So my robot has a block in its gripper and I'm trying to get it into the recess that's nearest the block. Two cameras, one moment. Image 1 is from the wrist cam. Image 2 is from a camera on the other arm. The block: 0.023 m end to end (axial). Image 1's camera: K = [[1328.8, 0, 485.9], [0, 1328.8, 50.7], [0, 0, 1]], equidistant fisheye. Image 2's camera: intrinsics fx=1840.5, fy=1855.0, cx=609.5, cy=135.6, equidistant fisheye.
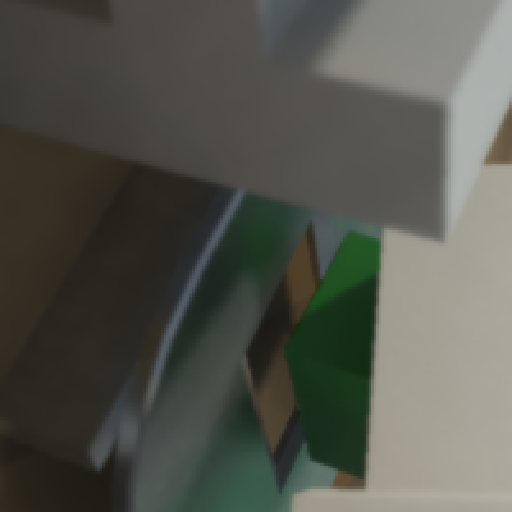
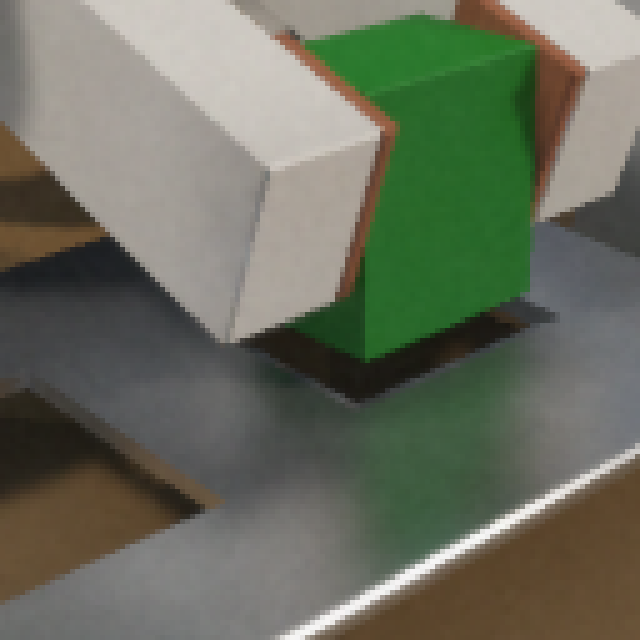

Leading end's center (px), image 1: (326, 349)
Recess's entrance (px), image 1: (301, 349)
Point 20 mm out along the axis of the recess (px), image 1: (500, 405)
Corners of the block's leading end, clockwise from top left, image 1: (347, 229), (363, 348), (307, 459), (281, 349)
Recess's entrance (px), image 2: (386, 322)
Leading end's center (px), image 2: (393, 303)
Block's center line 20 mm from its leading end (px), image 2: (394, 88)
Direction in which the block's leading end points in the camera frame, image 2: [-0.04, 0.95, 0.32]
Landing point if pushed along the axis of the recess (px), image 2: (392, 326)
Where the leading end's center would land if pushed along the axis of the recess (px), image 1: (305, 342)

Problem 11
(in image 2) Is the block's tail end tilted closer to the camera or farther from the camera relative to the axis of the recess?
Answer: Farther

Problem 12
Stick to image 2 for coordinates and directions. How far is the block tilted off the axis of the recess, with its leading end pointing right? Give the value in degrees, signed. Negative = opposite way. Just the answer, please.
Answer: 2

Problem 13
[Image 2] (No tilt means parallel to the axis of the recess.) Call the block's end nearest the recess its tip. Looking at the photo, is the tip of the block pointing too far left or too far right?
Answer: It's pointing too far right.

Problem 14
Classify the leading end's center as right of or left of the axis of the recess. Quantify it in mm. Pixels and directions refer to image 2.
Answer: Right, 0.6 mm

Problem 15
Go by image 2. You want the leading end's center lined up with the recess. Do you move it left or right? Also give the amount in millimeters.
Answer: Left, 0.6 mm

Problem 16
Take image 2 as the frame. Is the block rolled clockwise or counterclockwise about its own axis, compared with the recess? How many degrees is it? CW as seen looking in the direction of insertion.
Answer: 0 degrees
